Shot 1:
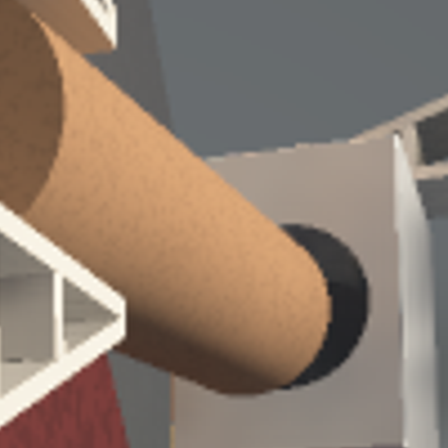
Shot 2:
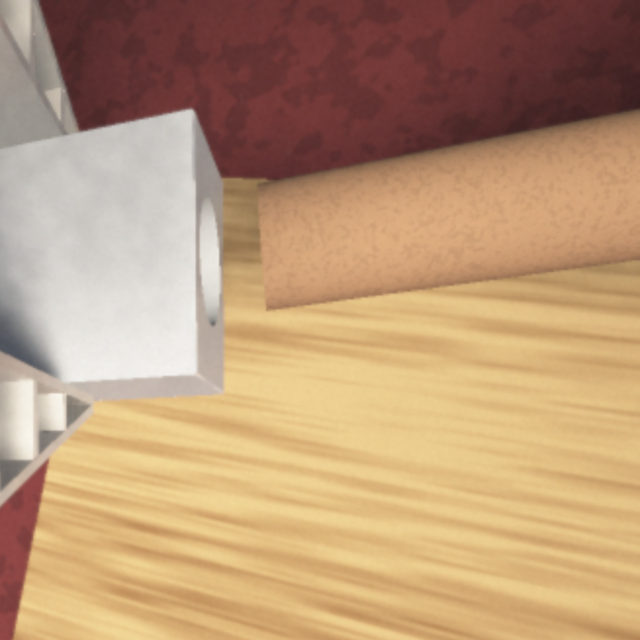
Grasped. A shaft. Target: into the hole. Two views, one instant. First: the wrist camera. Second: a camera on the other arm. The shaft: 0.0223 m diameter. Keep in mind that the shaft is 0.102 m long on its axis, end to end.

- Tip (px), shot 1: (246, 313)
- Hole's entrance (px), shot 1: (286, 306)
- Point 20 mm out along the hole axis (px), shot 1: (260, 273)
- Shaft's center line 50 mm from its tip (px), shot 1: (133, 244)
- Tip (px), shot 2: (262, 248)
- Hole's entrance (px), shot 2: (210, 262)
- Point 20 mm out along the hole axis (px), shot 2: (330, 247)
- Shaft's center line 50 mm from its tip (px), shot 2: (597, 193)
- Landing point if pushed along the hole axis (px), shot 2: (213, 254)
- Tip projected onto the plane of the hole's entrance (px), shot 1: (257, 326)
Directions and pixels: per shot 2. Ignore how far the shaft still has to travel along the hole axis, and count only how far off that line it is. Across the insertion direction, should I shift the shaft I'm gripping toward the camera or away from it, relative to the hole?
I should shift it toward the camera.
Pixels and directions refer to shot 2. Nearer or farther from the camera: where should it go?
nearer
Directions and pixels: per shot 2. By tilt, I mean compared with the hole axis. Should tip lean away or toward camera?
away
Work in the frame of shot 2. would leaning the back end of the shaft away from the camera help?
no
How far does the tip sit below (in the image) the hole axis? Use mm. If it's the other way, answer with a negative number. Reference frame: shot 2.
-1
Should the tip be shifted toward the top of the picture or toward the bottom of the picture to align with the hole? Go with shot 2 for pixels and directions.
Down
